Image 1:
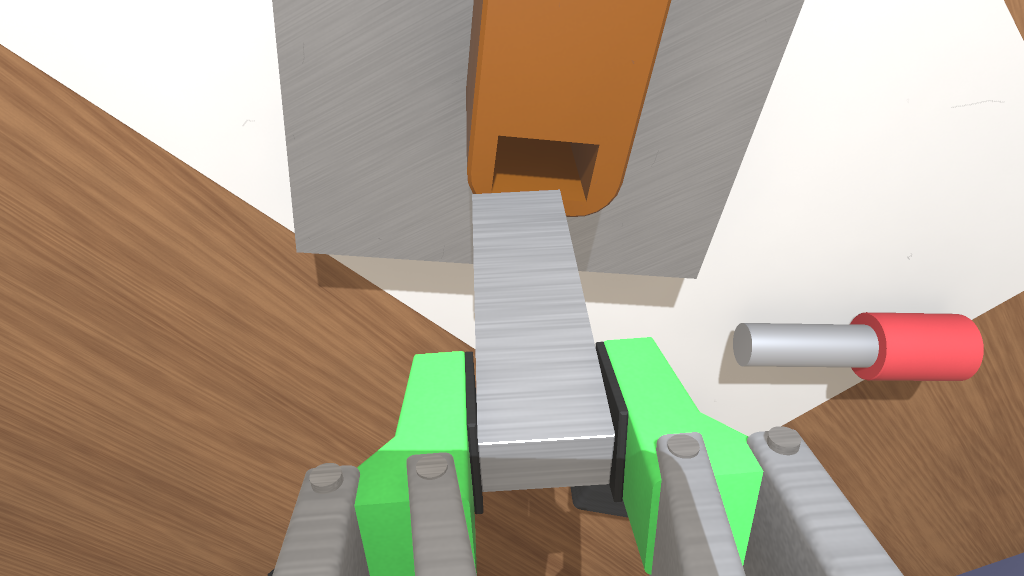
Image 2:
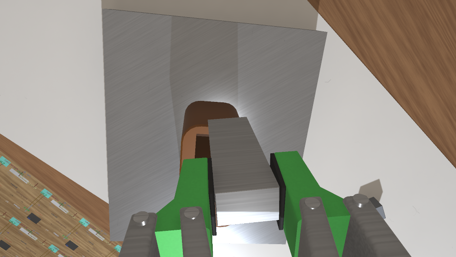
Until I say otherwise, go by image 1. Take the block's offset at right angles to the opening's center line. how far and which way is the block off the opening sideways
9.0 mm left

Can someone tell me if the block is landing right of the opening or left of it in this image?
It's landing left of it.

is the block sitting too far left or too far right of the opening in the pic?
too far left

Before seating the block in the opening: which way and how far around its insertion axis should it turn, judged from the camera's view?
clockwise 9°

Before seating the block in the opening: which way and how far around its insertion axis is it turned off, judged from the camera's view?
counterclockwise 9°

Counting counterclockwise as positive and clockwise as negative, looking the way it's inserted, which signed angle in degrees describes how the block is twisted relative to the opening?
9°

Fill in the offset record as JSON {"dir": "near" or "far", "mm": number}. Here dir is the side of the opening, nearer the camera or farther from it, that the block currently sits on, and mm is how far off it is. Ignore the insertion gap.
{"dir": "far", "mm": 11.0}

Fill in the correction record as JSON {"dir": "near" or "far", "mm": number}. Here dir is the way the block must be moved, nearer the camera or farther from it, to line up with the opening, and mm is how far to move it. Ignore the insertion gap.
{"dir": "near", "mm": 11.0}
